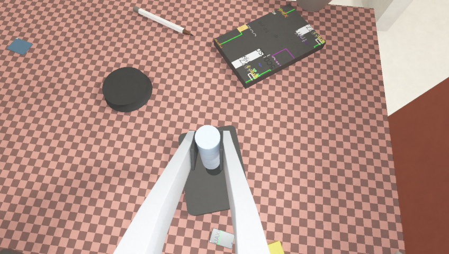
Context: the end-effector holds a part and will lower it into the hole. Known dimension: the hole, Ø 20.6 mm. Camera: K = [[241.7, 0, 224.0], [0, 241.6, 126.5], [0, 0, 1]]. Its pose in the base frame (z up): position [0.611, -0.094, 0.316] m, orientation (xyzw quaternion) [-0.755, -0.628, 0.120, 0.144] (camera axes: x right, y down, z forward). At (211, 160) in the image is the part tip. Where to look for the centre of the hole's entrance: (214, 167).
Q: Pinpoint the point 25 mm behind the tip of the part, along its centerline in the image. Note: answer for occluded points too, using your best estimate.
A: (210, 154)
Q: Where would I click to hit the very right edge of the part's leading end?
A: (220, 160)
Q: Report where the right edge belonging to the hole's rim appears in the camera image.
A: (222, 167)
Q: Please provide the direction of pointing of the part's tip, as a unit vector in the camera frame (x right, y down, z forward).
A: [-0.02, 0.35, 0.94]
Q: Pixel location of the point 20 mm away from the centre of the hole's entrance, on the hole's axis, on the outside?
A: (213, 163)
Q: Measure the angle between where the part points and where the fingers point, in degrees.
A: 46
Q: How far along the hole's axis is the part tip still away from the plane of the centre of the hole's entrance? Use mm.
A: Unclear when looking along the axis: roughly 50 to 81 mm. A look from the side would settle it.
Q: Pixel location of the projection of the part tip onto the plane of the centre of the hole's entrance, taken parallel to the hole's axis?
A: (213, 171)
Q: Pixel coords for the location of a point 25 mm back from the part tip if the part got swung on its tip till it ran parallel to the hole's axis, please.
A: (209, 153)
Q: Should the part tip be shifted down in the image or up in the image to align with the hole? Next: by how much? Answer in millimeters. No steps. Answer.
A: 5.9 mm up
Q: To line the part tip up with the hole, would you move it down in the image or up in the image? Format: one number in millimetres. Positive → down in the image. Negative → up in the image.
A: -5.9
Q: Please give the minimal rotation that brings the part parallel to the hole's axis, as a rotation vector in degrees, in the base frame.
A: [1, -1, 0]
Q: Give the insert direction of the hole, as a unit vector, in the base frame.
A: [0.00, 0.00, -1.00]
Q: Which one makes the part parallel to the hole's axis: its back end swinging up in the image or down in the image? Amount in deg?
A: 1 deg up
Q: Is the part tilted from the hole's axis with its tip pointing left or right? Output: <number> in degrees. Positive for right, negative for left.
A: -1
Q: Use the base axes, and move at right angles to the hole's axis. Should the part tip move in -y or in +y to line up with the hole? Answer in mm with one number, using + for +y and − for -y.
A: +1.4
